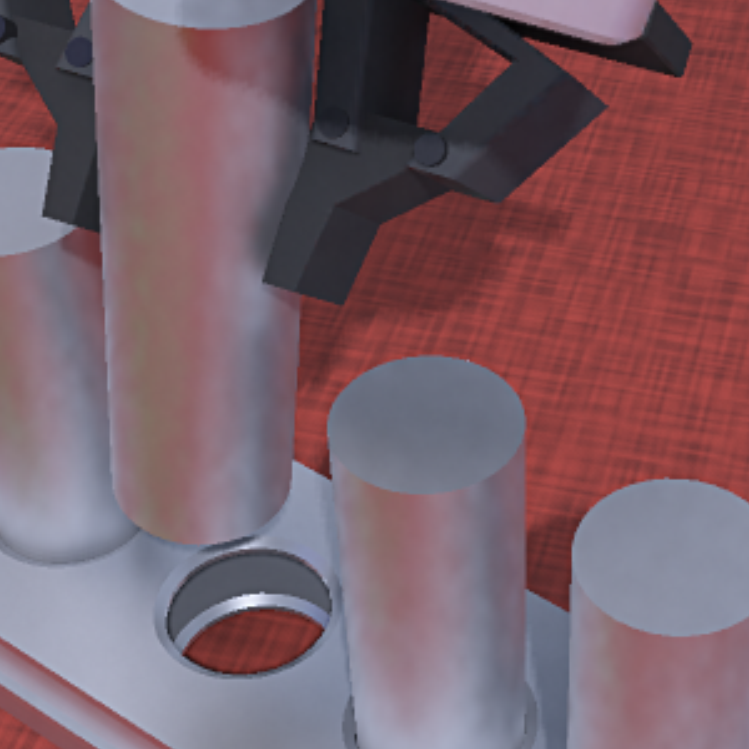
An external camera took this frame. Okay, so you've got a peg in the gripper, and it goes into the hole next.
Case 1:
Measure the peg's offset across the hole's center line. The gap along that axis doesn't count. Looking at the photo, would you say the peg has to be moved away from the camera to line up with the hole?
Yes
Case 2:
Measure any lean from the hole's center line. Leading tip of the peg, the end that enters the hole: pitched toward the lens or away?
Away
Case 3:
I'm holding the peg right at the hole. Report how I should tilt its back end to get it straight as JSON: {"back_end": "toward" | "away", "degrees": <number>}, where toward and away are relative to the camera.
{"back_end": "away", "degrees": 4}
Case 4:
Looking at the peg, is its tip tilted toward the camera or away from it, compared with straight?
away
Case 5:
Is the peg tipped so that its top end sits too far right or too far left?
right
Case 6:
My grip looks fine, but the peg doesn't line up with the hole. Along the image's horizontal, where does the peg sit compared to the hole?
To the left of it.
